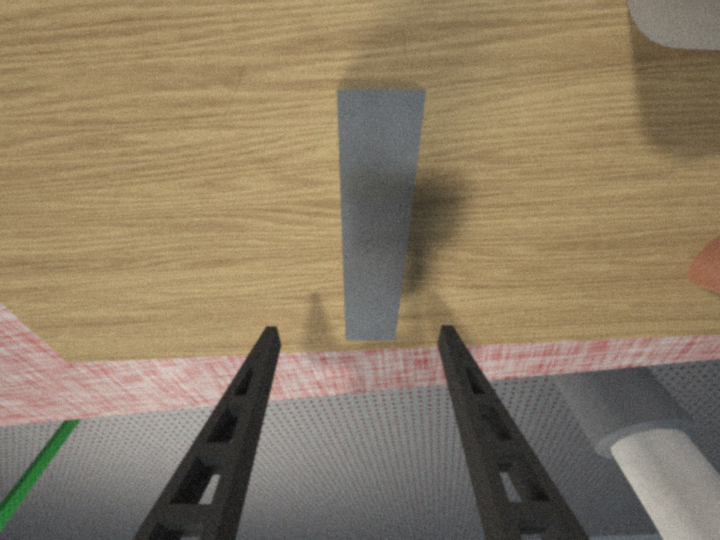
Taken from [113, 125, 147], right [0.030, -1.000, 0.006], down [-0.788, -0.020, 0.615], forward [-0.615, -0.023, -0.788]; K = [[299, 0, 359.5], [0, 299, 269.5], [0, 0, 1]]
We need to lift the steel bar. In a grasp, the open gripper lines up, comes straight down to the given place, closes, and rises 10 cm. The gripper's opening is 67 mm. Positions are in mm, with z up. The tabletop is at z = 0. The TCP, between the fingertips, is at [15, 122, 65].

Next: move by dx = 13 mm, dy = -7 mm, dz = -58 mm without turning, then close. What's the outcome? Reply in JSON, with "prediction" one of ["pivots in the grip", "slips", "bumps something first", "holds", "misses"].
{"prediction": "holds"}
